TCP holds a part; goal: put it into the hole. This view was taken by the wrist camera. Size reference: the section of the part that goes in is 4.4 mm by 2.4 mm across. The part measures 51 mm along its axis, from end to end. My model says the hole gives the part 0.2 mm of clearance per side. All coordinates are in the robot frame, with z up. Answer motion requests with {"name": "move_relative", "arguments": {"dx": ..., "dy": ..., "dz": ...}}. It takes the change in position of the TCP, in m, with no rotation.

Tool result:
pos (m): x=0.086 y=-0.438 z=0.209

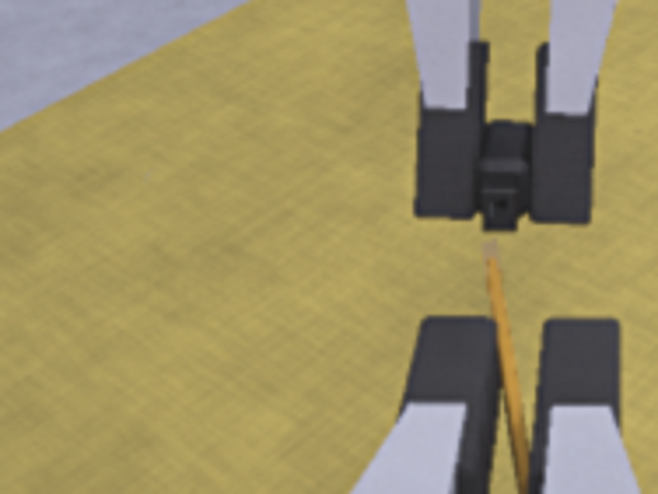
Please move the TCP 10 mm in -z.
{"name": "move_relative", "arguments": {"dx": 0.000, "dy": 0.000, "dz": -0.010}}
